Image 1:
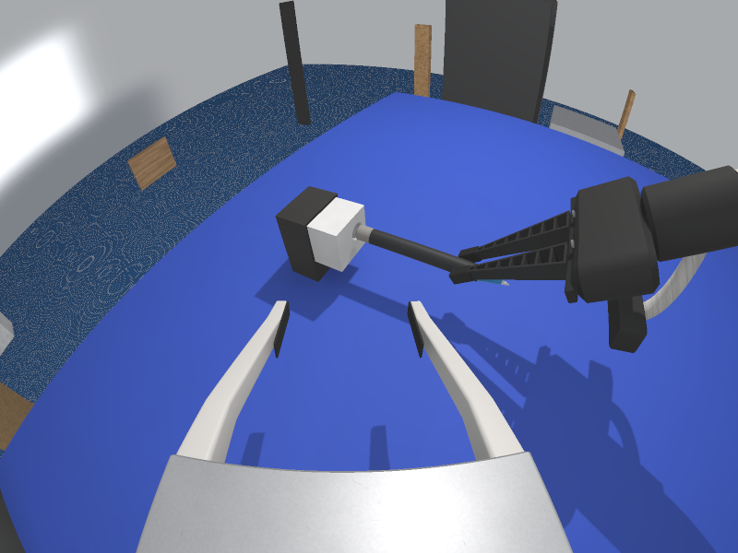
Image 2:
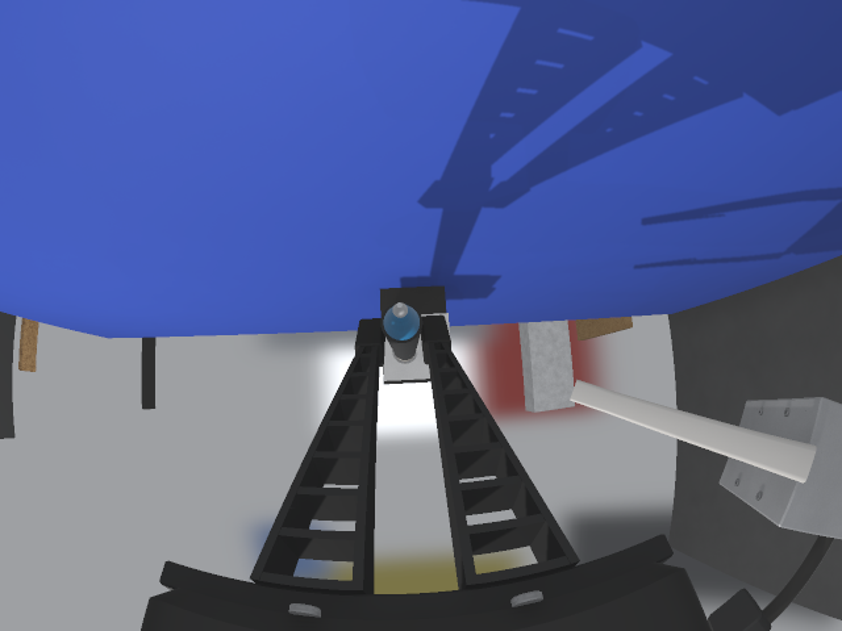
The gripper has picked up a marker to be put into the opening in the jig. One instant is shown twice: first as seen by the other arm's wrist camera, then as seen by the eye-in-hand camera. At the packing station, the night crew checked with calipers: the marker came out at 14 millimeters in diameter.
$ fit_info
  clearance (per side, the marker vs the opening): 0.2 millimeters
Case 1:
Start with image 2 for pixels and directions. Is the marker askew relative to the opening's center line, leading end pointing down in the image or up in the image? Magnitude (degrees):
0°
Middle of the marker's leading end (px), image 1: (359, 231)
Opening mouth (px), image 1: (357, 231)
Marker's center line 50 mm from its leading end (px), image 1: (409, 249)
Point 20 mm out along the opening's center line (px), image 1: (376, 237)
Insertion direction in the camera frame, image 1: [-0.87, -0.34, 0.35]
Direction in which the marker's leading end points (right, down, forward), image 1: [-0.87, -0.34, 0.35]
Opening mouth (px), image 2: (405, 351)
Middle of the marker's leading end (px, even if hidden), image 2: (405, 350)
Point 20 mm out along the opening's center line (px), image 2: (404, 348)
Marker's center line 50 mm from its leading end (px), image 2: (404, 342)
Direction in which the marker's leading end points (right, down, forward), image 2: [-0.04, 0.19, 0.98]
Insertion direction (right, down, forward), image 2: [-0.04, 0.19, 0.98]
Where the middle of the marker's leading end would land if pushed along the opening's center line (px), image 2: (405, 351)
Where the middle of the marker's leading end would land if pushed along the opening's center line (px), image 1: (357, 231)
